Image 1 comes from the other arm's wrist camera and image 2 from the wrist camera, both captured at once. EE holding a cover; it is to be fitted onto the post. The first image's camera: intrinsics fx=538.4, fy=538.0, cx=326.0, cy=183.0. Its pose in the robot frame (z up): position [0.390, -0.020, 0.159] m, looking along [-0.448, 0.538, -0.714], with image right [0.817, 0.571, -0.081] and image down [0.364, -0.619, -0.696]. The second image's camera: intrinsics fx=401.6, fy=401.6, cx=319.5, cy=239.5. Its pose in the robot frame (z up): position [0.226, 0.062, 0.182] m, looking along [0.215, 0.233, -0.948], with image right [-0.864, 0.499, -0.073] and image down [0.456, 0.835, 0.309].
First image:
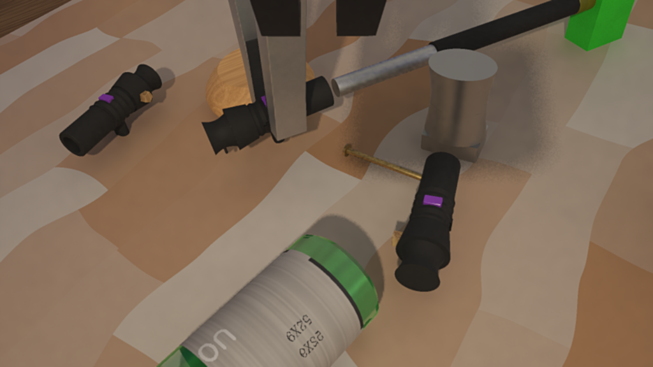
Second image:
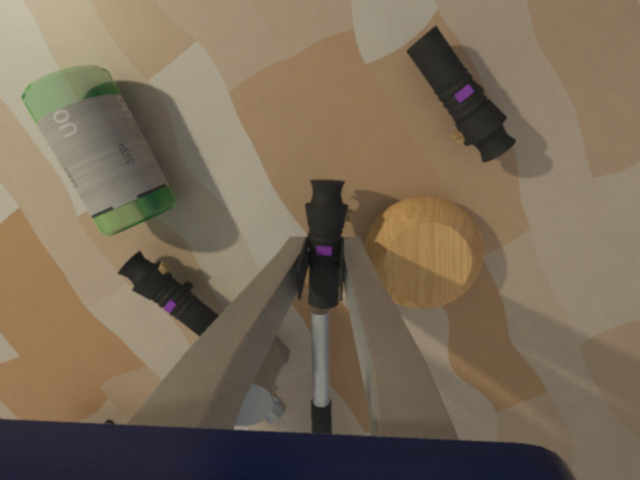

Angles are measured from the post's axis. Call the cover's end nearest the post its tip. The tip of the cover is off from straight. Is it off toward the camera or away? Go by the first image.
toward
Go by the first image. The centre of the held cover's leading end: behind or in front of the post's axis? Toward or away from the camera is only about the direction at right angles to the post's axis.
behind
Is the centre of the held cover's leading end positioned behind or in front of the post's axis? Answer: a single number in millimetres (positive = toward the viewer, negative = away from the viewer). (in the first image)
-1.7
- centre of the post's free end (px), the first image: (335, 87)
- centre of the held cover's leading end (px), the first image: (327, 90)
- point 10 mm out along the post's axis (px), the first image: (314, 95)
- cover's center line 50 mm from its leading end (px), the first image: (215, 135)
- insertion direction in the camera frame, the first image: [0.90, -0.36, 0.25]
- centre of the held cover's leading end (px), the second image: (323, 303)
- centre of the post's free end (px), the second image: (320, 310)
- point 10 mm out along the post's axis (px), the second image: (319, 289)
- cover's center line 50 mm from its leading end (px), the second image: (327, 188)
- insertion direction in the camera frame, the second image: [0.01, 0.95, 0.31]
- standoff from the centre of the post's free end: 3.1 mm
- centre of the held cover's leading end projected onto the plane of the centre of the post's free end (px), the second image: (323, 309)
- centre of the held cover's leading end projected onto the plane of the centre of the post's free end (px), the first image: (334, 88)
